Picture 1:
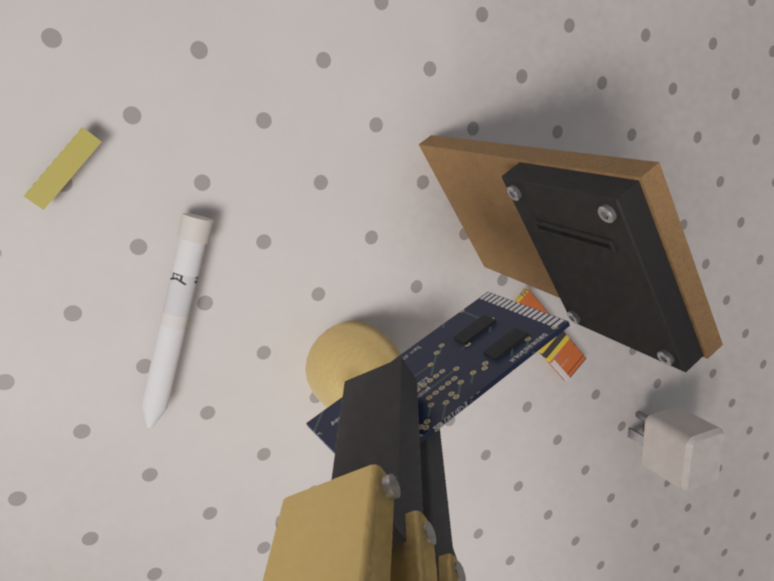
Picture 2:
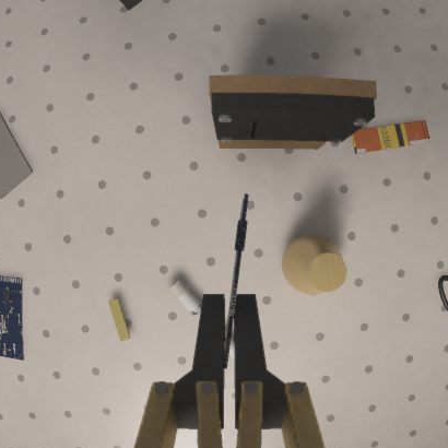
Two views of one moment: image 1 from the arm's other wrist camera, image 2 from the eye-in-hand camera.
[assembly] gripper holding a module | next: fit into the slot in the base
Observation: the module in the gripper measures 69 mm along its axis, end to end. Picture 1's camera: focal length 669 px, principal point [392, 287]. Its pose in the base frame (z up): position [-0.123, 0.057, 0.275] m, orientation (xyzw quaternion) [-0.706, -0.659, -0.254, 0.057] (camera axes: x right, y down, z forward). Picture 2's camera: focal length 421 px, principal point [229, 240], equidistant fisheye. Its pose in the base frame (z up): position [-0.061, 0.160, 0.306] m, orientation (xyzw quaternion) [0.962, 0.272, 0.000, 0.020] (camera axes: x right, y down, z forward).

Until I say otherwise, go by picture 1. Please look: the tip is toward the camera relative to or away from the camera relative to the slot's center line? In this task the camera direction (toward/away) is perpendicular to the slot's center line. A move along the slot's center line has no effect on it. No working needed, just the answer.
toward
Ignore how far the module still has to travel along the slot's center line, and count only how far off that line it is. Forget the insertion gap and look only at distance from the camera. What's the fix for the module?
Move it away from the camera.
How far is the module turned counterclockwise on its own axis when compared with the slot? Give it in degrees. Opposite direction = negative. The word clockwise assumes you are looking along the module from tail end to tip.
-0.6
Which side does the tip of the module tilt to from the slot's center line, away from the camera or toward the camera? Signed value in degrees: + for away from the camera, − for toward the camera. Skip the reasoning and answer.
7.5
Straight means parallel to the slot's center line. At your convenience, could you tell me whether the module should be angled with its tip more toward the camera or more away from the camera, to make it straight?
Toward
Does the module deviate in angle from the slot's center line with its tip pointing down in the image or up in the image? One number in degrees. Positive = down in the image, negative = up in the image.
3.2
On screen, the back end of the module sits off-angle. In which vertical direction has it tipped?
Up
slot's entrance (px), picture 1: [571, 236]
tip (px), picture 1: [526, 307]
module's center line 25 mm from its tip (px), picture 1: [461, 355]
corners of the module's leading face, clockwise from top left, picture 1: [488, 291], [569, 320], [570, 325], [489, 295]
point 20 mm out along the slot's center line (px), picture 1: [527, 272]
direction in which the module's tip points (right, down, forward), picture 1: [0.78, -0.53, 0.32]
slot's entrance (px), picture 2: [253, 130]
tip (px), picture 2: [244, 199]
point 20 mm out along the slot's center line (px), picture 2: [253, 171]
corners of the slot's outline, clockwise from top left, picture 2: [253, 121], [257, 121], [254, 138], [250, 138]
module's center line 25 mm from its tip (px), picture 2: [237, 257]
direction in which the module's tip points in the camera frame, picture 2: [0.12, -0.99, 0.04]
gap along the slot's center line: 34.8 mm
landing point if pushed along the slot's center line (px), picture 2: [244, 120]
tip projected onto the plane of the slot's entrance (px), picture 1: [610, 235]
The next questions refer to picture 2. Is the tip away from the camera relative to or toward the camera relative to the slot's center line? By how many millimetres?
20.4 mm toward
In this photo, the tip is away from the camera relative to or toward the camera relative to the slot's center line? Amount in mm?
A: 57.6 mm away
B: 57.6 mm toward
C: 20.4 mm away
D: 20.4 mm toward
D
